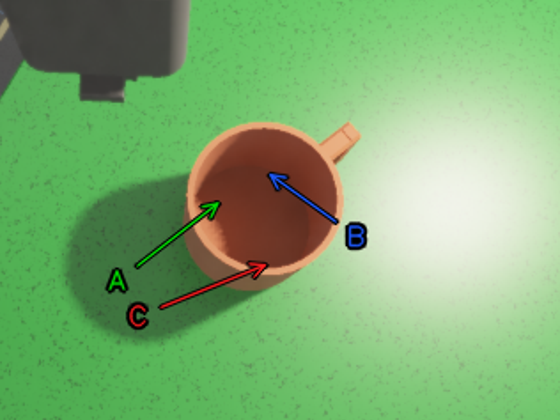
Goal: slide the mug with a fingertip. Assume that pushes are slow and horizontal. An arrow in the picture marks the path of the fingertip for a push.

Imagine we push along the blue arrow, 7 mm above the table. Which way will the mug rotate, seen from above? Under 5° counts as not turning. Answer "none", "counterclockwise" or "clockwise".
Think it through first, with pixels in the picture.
The push goes from [335, 221] to [270, 175].
In the picture, it goes mostly left.
The center of mass is at [261, 208]. Projected to the push's height, it's at [256, 217].
The push's line passes above the center of mass.
Pushing left, above the center of mass, turns it counterclockwise.
Answer: counterclockwise
